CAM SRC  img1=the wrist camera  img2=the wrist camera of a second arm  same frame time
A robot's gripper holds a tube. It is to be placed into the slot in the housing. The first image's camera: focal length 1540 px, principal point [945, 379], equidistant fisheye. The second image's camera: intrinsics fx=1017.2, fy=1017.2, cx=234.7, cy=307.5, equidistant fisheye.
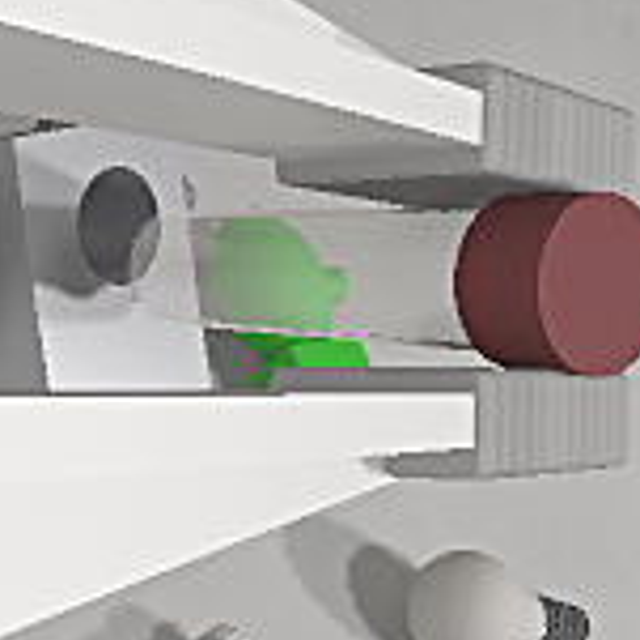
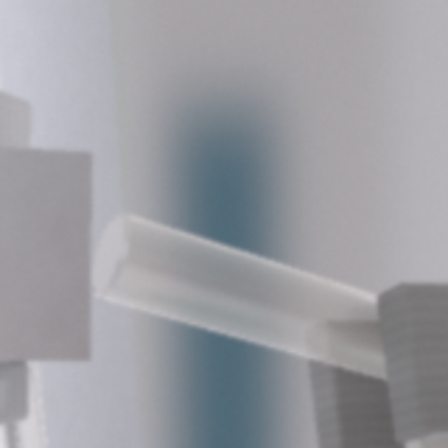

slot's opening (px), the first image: [119, 225]
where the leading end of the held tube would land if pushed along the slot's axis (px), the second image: [53, 252]
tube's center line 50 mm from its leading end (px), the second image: [351, 329]
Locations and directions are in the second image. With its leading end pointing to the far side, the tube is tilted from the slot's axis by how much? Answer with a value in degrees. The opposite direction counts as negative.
1
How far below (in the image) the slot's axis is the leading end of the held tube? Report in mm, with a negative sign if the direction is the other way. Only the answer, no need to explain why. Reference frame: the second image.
1
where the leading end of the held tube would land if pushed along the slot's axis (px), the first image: [125, 269]
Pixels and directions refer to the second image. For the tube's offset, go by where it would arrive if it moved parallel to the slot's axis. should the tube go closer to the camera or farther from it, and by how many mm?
closer to the camera, 6 mm
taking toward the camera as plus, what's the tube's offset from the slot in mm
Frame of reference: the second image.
-6 mm
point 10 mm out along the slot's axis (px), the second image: [122, 251]
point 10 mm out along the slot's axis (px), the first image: [169, 222]
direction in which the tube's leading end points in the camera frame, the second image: [-0.87, -0.26, -0.43]
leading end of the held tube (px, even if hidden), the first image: [172, 267]
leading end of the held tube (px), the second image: [107, 254]
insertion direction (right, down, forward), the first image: [-0.96, -0.01, 0.28]
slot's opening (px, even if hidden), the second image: [63, 249]
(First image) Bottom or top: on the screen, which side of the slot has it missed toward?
bottom
